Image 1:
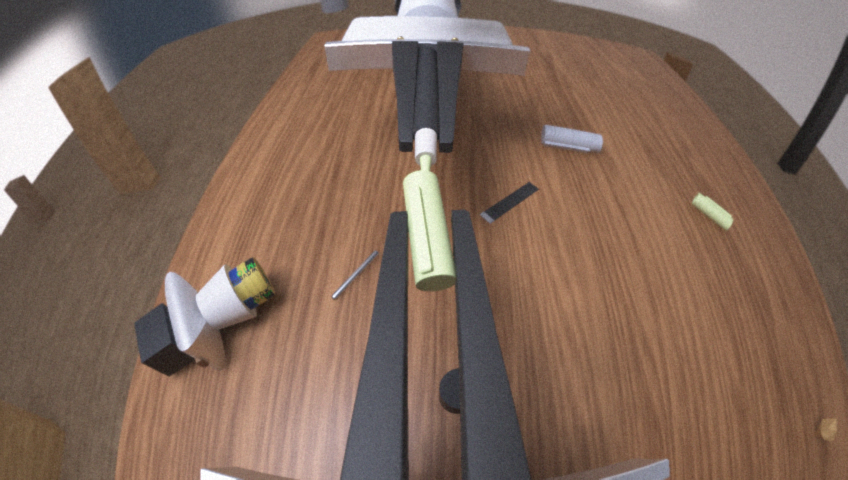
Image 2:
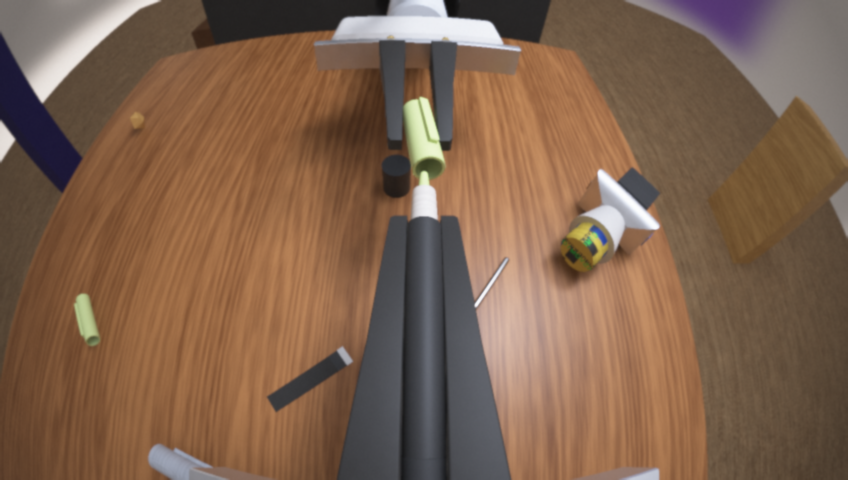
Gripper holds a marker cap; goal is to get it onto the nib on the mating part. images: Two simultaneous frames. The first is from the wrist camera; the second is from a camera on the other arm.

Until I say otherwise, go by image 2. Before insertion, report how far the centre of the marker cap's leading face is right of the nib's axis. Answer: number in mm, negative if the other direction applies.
1.9
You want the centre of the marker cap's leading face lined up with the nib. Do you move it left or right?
Left
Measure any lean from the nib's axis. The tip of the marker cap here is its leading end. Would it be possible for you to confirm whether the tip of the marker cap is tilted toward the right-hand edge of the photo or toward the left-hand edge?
It is tilted toward the right-hand edge.
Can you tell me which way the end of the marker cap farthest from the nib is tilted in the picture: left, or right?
Left
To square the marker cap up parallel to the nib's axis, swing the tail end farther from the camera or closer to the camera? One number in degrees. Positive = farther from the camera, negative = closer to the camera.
-2
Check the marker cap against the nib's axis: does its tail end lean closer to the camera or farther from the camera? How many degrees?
Farther, 2 degrees
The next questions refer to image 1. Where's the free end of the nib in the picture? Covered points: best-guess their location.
(425, 176)
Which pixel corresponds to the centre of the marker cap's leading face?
(420, 181)
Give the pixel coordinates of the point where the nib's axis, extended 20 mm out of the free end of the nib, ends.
(424, 218)
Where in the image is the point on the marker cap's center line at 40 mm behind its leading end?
(435, 278)
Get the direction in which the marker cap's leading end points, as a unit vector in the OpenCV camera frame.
[-0.13, -0.86, 0.50]
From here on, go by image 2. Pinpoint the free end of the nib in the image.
(424, 174)
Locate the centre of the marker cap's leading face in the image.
(428, 168)
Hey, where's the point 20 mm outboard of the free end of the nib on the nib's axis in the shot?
(424, 140)
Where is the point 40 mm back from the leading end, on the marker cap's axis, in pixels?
(416, 113)
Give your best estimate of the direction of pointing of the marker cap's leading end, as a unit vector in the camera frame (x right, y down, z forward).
[0.14, 0.81, -0.57]
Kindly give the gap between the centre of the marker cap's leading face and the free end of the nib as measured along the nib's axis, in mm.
2.8 mm
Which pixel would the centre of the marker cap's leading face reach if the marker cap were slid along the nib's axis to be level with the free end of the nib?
(428, 174)
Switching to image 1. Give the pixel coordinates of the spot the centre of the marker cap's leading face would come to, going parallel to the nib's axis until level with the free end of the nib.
(420, 176)
